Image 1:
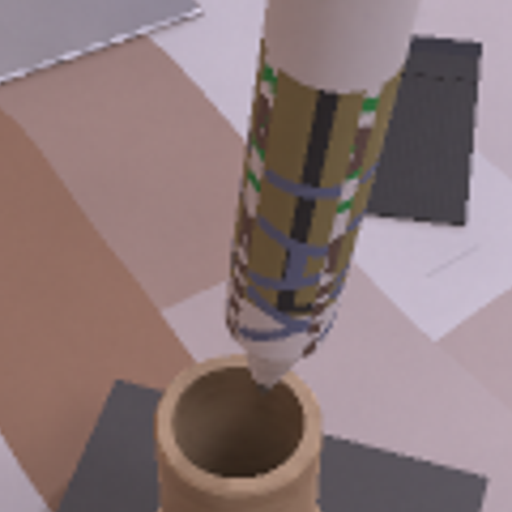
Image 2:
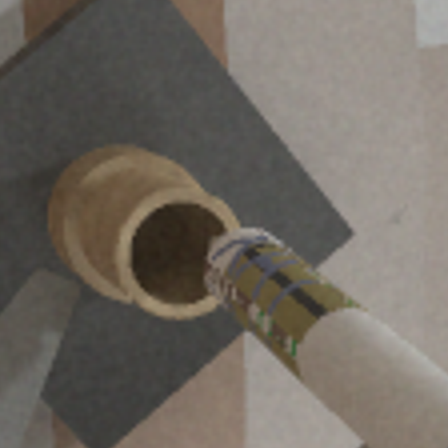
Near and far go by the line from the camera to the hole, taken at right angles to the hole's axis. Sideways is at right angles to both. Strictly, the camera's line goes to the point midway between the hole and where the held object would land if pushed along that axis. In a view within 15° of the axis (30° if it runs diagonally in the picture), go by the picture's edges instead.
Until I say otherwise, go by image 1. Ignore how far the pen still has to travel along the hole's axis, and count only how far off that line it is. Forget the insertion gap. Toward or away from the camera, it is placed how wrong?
Too far away from the camera

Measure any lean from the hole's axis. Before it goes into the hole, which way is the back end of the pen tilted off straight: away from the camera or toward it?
The back end is tilted 4.4° toward the camera.

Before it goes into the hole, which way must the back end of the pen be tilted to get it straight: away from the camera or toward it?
The back end must be tilted 4.4° away from the camera.

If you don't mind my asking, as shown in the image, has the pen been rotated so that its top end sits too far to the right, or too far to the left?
Its top end sits 5.2° too far to the right.

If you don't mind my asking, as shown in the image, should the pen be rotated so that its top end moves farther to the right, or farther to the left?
Its top end should move 5.2° farther to the left.

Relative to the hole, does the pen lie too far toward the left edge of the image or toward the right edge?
It lies too far toward the right edge.

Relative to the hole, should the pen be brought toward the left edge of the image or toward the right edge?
It should be brought toward the left edge.

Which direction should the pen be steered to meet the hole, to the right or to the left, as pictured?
It should be steered to the left.
